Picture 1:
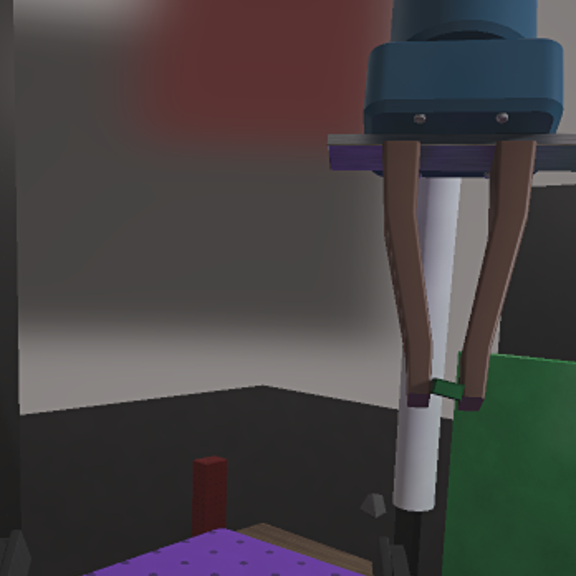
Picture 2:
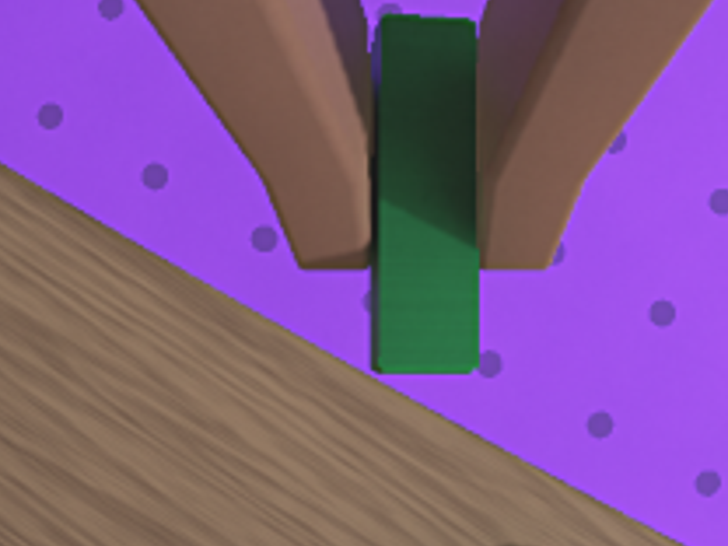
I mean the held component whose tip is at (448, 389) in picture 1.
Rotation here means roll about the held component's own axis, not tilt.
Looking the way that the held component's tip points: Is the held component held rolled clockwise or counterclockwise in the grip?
Counterclockwise
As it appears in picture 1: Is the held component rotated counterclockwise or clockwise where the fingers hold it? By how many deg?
12 degrees clockwise
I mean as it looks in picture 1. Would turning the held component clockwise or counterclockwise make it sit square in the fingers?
Counterclockwise
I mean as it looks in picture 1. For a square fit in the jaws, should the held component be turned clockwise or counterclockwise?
Counterclockwise
